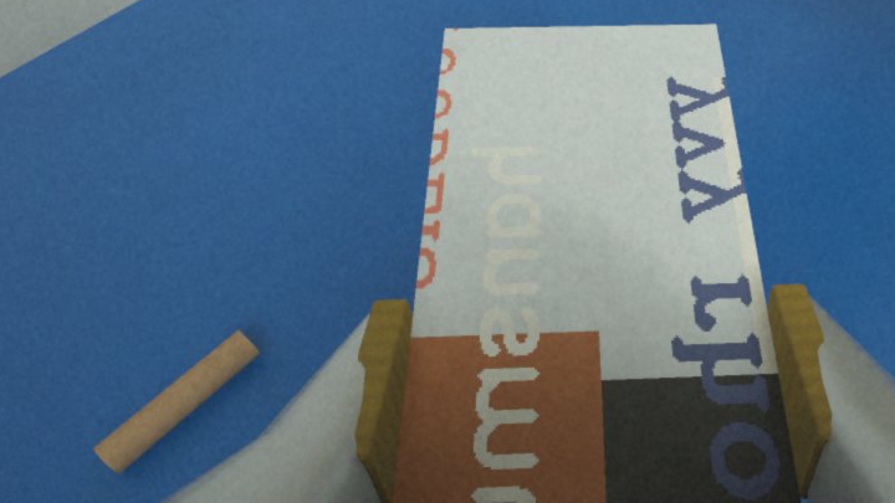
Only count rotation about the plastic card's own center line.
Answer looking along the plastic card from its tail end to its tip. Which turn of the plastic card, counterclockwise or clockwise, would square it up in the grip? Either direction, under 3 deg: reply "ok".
ok
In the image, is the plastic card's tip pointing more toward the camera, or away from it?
away
